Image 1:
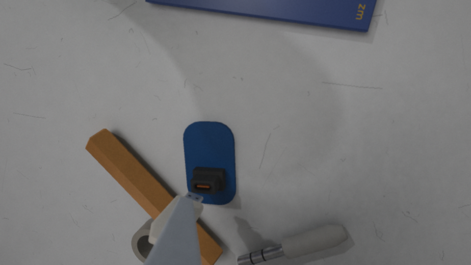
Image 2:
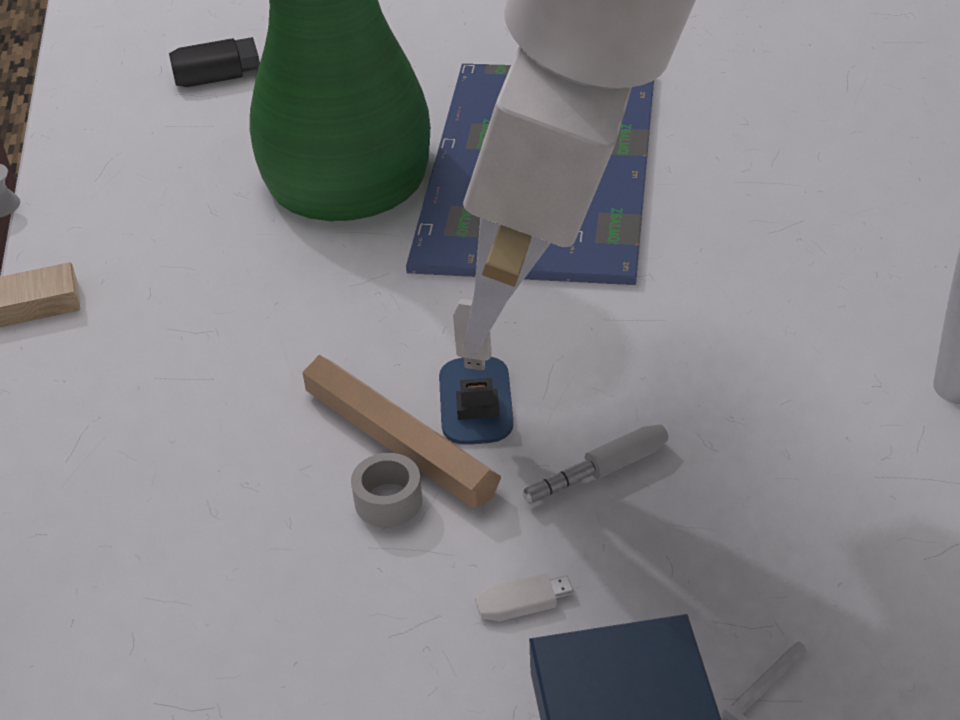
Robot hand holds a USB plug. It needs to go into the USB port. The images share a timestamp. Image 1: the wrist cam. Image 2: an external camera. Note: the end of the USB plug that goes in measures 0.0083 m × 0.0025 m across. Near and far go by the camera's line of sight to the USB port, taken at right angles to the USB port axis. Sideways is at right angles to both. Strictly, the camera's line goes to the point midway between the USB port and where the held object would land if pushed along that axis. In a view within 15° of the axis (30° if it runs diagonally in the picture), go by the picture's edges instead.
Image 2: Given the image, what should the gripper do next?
Twist the USB plug 17 degrees anticlockwise, as seen from its tail end. Then push it straight in.

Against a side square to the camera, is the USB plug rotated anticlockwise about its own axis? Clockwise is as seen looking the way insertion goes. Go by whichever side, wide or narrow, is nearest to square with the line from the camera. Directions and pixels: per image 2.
No
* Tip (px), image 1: [195, 195]
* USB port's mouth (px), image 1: [202, 187]
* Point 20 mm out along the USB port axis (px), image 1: [186, 207]
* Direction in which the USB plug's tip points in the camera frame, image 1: [0.24, -0.26, 0.94]
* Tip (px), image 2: [475, 367]
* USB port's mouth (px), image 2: [476, 385]
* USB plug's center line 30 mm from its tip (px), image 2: [470, 310]
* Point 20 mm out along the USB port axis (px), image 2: [473, 348]
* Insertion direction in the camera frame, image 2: [0.05, 0.73, 0.68]
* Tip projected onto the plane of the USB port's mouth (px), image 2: [476, 384]
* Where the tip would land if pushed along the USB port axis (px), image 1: [202, 186]
